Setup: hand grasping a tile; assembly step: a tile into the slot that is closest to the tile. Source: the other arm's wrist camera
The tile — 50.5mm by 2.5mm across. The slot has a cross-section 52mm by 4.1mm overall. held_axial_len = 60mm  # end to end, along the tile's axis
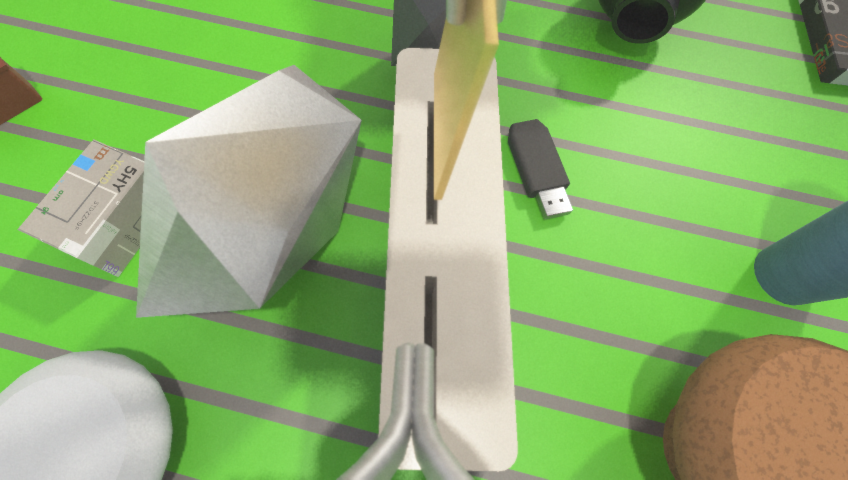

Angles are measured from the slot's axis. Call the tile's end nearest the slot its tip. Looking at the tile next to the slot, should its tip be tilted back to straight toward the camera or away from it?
Its tip should be tilted back away from the camera.
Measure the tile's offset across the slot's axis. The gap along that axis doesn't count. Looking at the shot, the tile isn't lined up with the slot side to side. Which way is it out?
Right
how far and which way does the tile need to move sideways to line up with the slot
0.7 mm left
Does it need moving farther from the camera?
Yes.
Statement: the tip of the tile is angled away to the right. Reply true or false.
false
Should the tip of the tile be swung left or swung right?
It should be swung right.
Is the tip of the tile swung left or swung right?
It's swung left.
